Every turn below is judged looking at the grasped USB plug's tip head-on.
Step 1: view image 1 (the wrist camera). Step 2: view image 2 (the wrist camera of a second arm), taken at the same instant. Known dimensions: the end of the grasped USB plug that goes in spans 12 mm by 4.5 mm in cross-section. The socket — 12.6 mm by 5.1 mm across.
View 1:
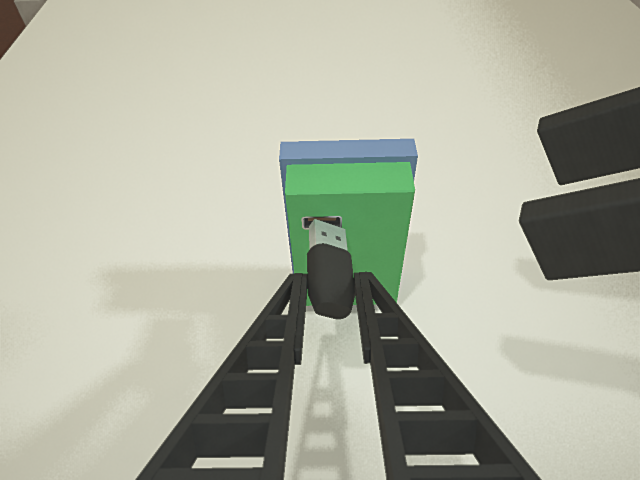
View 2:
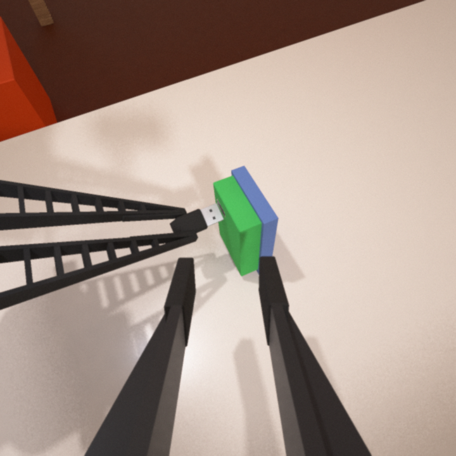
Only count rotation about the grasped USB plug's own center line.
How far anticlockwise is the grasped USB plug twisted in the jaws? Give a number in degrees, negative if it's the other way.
29
